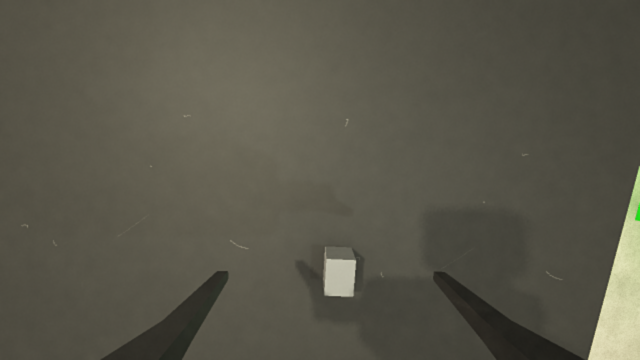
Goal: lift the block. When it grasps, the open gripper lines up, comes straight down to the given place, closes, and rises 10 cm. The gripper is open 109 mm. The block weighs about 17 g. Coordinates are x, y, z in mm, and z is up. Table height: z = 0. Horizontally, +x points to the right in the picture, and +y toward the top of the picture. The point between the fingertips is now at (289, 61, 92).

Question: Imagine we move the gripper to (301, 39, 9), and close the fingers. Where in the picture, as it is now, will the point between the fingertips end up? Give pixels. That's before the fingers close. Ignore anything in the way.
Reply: (340, 252)

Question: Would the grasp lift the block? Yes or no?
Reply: Yes

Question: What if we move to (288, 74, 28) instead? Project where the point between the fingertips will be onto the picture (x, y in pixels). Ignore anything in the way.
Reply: (325, 219)

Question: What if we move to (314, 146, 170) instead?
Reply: (478, 69)

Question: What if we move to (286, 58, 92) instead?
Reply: (327, 281)

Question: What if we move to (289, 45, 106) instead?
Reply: (333, 319)

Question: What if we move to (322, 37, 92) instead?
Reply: (392, 316)

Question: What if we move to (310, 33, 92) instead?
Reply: (370, 323)

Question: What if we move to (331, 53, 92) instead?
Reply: (410, 288)

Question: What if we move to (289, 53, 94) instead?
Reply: (331, 291)
